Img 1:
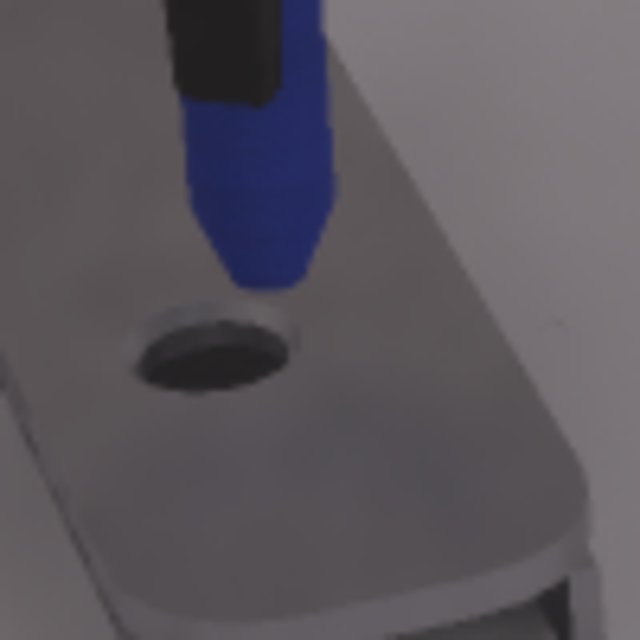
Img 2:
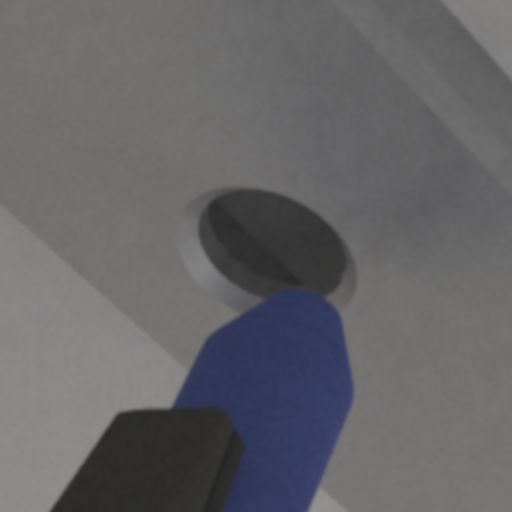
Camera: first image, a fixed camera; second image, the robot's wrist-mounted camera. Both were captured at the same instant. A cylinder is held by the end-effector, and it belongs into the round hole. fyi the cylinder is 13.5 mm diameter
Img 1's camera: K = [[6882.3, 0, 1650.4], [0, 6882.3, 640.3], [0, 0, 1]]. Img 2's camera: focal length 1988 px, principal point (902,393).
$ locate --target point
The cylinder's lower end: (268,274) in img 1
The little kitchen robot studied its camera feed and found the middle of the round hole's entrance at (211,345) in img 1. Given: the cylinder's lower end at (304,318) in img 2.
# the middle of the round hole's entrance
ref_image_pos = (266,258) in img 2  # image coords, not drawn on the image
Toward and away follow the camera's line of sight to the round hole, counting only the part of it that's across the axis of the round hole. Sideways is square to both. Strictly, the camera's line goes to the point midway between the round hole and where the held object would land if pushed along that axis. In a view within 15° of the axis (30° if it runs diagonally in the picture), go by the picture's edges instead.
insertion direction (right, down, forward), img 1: [0.00, 0.83, 0.55]

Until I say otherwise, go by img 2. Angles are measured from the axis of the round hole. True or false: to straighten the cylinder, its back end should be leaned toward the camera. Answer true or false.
false

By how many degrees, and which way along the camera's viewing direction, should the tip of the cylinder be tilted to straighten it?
3° toward the camera
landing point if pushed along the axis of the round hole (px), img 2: (332,260)
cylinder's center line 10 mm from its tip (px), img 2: (270,393)

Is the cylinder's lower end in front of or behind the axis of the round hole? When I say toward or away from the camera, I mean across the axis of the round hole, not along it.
in front
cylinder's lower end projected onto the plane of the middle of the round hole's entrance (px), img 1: (277,349)
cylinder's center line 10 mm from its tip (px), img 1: (261,179)
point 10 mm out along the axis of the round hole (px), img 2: (229,330)

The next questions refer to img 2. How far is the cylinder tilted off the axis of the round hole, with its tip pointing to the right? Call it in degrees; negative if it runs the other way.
-1

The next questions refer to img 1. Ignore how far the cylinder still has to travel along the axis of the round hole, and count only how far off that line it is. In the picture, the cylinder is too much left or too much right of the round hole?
Too much right

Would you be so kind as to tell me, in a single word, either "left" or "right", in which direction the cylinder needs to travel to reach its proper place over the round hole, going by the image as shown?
left
